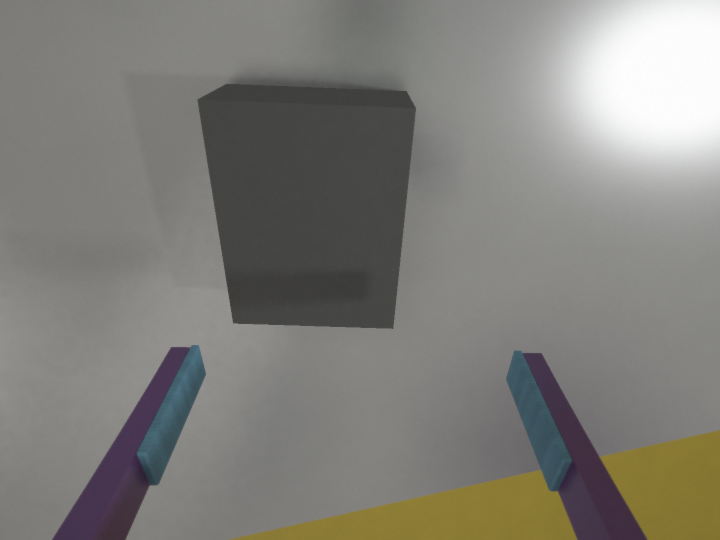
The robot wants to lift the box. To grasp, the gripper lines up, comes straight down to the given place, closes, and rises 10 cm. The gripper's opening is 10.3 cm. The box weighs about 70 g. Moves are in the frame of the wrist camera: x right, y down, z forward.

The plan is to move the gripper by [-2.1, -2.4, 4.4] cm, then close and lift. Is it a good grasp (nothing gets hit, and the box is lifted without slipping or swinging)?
No.

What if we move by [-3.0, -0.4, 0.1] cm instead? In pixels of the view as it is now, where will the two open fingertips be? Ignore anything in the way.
[116, 347] and [420, 352]

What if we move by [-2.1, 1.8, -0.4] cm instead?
[134, 418] and [449, 423]
